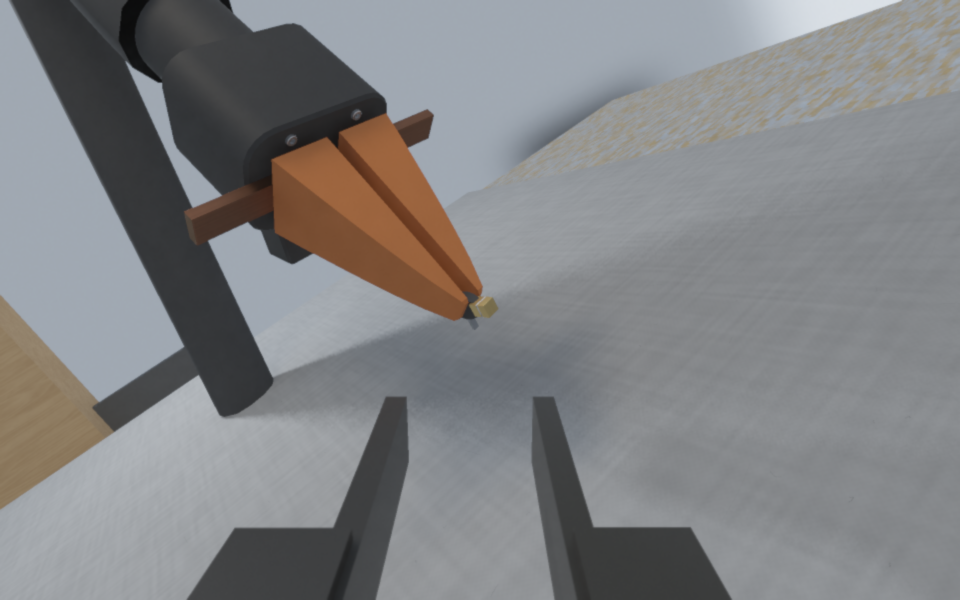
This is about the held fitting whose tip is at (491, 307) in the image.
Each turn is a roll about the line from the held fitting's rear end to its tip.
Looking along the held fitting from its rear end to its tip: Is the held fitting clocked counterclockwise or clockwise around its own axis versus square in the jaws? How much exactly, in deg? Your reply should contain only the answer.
Clockwise, 7°
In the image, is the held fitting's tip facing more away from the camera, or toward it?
Toward
